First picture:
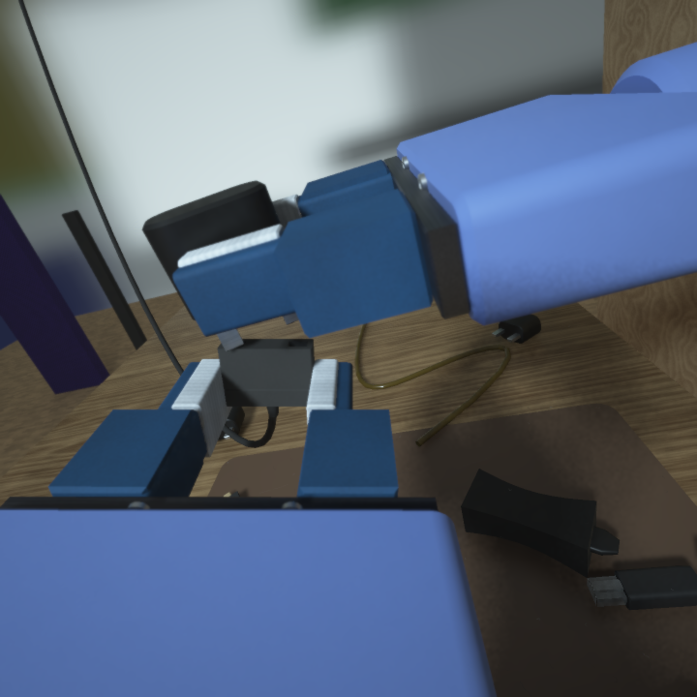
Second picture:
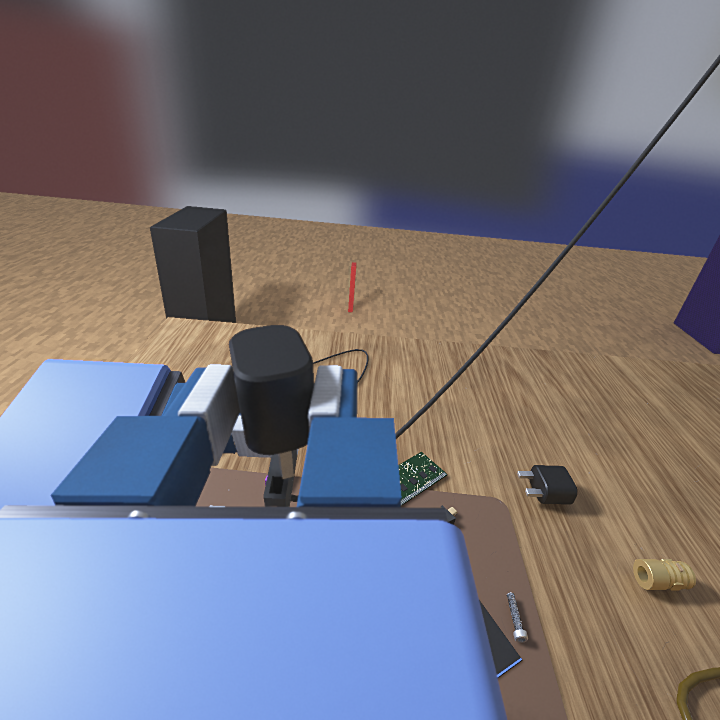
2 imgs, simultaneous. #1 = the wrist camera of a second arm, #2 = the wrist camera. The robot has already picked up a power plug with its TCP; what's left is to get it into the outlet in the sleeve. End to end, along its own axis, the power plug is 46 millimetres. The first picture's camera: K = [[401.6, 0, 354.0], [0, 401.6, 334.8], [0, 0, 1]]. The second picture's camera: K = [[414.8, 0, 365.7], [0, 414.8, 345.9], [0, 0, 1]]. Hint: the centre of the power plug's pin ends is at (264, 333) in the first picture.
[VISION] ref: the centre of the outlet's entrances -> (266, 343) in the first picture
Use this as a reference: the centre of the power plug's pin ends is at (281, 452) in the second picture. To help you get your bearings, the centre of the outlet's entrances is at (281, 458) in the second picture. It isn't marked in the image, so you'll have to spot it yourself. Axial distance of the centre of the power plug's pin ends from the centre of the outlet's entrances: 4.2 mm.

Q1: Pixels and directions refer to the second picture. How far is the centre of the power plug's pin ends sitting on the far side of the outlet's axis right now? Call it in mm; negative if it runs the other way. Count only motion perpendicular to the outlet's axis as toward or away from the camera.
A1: 0.2
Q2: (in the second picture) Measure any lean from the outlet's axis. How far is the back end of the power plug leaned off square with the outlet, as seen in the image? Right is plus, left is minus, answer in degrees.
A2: -2°
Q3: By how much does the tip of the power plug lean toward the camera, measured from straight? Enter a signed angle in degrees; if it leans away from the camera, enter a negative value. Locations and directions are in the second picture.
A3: 17°
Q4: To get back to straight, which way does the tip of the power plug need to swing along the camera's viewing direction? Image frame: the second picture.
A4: Away from the camera
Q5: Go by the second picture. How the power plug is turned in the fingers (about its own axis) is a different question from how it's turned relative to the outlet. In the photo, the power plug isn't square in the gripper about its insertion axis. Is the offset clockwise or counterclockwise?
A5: Counterclockwise
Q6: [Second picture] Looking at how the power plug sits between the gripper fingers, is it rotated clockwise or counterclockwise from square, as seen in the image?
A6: Counterclockwise
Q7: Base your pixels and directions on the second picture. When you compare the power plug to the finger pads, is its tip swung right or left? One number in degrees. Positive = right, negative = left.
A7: 0
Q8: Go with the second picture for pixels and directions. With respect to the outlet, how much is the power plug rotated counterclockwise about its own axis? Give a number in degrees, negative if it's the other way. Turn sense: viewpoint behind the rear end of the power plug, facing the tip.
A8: 21
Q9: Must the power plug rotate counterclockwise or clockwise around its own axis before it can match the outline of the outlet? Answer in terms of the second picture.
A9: clockwise
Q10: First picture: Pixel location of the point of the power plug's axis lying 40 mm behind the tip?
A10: (212, 221)
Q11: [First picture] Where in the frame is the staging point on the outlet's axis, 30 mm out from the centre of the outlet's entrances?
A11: (258, 259)
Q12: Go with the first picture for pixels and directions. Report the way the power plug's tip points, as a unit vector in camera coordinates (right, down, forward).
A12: [0.28, 0.83, 0.49]
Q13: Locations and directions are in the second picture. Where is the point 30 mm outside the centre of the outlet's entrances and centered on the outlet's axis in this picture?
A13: (278, 413)
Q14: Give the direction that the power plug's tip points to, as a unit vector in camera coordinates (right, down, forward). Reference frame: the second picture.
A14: [-0.01, 0.88, 0.48]
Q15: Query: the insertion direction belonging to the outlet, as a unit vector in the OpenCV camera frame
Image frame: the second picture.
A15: [-0.11, 0.70, 0.70]
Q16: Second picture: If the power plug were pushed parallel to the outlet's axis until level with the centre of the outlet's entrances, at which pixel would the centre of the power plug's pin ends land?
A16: (281, 458)
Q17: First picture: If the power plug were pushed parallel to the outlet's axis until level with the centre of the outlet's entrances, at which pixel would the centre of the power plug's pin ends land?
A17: (266, 343)
